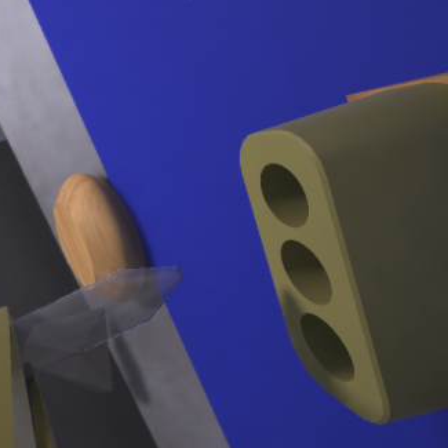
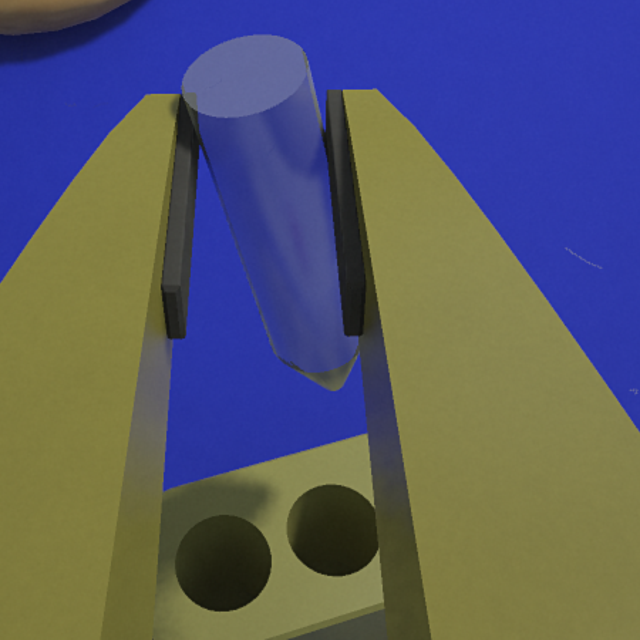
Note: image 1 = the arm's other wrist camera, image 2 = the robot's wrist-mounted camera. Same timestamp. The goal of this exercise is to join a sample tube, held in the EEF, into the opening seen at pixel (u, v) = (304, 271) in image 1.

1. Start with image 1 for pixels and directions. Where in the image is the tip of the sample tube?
x=179, y=272
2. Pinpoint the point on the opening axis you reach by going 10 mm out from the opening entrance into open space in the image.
x=263, y=283
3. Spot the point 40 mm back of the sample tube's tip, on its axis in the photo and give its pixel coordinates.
x=55, y=332
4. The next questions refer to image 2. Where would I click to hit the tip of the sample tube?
x=333, y=380
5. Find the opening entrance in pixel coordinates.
x=333, y=528
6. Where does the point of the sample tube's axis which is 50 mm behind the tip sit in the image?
x=271, y=168
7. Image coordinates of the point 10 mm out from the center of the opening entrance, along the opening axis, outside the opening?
x=335, y=499
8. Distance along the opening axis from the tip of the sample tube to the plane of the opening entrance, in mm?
25.0 mm
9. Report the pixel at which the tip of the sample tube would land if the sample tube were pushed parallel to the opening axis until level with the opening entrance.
x=329, y=459
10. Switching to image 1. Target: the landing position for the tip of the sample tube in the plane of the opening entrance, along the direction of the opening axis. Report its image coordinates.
x=268, y=246
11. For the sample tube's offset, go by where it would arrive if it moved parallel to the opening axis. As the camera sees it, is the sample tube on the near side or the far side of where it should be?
the far side
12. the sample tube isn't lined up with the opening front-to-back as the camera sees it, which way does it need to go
forward, toward the camera
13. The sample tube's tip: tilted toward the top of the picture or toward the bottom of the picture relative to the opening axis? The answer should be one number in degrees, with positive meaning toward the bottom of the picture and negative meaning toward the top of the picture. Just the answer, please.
-9
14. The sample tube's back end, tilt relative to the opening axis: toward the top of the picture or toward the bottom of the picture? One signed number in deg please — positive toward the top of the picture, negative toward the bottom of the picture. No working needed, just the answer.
-9
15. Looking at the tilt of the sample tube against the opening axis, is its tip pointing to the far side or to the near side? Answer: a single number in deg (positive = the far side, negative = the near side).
-7
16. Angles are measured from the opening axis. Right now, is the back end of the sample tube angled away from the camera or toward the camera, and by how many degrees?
Away from the camera, 7 degrees
